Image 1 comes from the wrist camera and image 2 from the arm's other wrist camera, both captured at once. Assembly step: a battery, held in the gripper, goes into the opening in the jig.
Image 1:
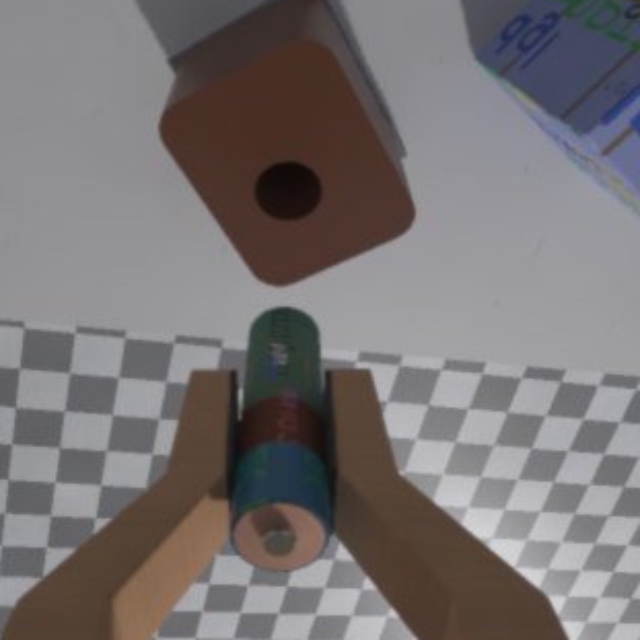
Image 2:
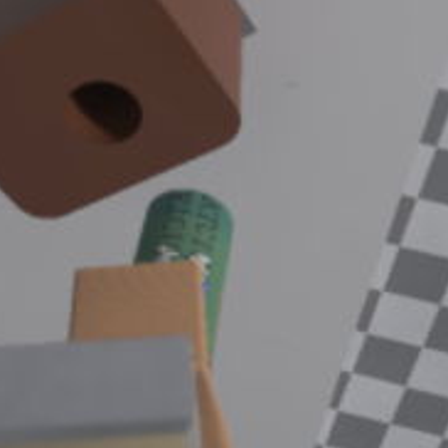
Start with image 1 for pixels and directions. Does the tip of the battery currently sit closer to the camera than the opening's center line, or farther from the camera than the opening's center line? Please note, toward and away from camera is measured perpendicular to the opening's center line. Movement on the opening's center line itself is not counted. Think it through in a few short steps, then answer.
Image 1: tip at [284, 336], opening at [288, 191]
Image 2: tip at [189, 219], opening at [103, 113]
Let g be the gap along the axis, d the offset away from image 1's camera, and s the offset to the right in image 1
s ≈ -0.8 mm
In image 1 it looks 28.9 mm out along the axis: 0.49 g + 0.87 d = 28.9
In image 2 it looks 13.9 mm out along the axis: 0.62 g - 0.22 d - 0.75 s = 13.9
Solving: g = 27.7 mm, d = 17.6 mm
Answer: Farther
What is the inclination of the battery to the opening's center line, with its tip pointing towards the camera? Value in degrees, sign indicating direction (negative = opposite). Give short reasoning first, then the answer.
If it were straight, the battery would be seen about 40° from end-on
It's seen about 34° from end-on
Its rear end leans 40 - 34 = 6° closer to the camera, so its tip points farther from the camera
Answer: -6
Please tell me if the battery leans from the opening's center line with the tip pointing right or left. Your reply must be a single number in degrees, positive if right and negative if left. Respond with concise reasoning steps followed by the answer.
Tip at [284, 336]
50 mm back along its center line: [279, 537]
If it were straight, that would be at [283, 561]
The difference has a component of 4.1 px left
At about 7.03 px/mm, that's 4.1 / 7.03 = 0.6 mm
Its rear end leans asin(0.6 / 50) = 1° that way, so its tip points right
Answer: 1
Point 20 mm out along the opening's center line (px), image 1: [288, 241]
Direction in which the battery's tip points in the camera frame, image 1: [0.02, -0.41, 0.91]
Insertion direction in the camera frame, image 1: [0.01, -0.50, 0.87]
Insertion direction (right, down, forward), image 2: [0.09, -0.59, 0.80]
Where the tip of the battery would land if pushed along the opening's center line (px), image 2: [197, 115]
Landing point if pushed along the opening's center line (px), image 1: [284, 258]
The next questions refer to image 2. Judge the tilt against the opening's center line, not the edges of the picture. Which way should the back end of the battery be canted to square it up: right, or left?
It should be canted right.
